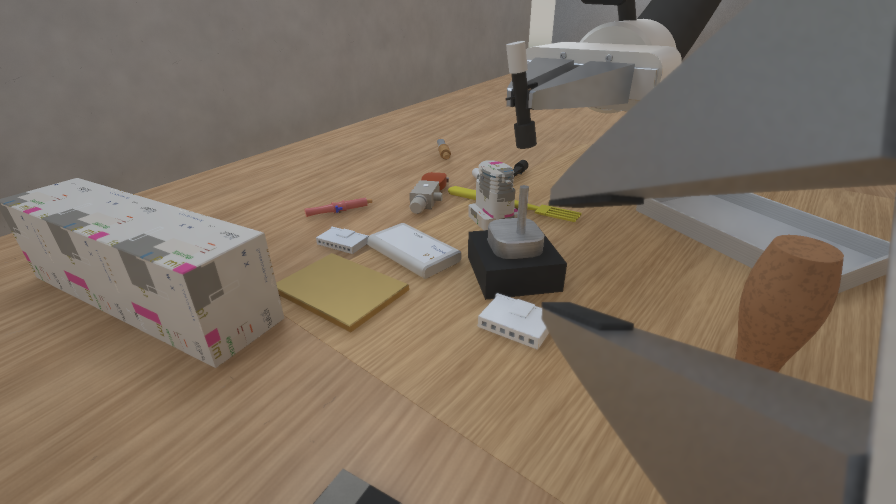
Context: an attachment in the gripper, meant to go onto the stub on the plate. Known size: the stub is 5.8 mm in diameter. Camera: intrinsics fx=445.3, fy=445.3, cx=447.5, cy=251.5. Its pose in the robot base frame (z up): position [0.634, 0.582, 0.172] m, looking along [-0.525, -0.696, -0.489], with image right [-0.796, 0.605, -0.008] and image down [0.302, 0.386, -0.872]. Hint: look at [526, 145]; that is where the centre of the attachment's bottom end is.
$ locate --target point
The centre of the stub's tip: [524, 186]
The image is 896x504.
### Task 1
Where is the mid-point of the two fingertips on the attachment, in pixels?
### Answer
[519, 99]
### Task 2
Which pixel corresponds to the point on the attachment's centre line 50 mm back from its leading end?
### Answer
[517, 59]
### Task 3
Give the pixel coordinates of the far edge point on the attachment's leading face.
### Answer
[526, 142]
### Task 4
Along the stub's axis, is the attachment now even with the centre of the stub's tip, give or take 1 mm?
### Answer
no
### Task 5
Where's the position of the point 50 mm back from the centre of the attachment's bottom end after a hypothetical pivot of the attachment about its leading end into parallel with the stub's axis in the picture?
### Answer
[533, 57]
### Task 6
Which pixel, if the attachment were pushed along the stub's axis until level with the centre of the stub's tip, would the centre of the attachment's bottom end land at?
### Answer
[523, 184]
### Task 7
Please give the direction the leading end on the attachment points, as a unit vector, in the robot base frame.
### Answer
[-0.15, 0.11, -0.98]
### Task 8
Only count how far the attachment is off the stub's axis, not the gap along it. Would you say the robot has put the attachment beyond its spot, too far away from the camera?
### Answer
Yes
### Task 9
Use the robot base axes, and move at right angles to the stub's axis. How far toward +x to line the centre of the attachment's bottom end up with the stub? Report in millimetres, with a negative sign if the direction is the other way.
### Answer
2.2
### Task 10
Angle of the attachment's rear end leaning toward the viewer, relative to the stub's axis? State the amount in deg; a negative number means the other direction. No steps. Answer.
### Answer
2
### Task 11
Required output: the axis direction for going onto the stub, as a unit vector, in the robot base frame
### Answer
[0.00, 0.00, -1.00]
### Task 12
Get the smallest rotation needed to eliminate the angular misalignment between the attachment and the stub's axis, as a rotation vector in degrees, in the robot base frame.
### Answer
[-6, -9, 0]
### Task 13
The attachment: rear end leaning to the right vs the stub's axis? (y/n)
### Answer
no
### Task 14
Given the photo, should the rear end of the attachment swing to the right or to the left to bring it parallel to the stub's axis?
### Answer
right
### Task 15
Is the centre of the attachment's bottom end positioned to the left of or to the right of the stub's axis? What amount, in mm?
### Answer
left, 0.7 mm
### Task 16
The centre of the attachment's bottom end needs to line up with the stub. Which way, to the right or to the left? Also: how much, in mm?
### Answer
right, 0.7 mm
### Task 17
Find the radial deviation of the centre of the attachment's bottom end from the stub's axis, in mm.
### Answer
3.7 mm
